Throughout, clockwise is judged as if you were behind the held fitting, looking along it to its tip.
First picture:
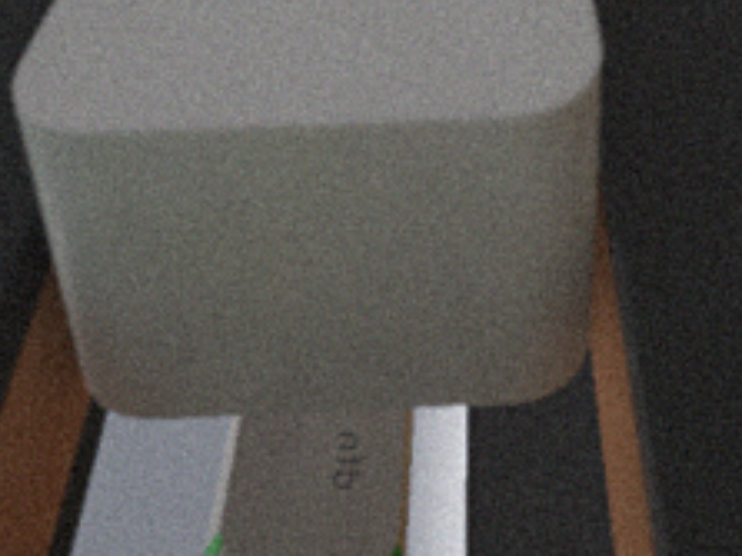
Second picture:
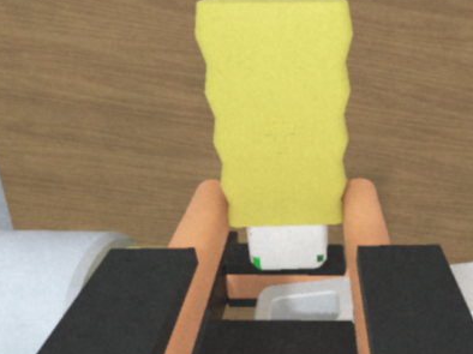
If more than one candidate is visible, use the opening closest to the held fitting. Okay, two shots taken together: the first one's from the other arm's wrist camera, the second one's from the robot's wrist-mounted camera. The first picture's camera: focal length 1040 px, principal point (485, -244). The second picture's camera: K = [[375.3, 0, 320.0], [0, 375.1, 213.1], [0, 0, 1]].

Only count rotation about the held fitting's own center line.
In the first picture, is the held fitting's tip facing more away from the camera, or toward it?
toward
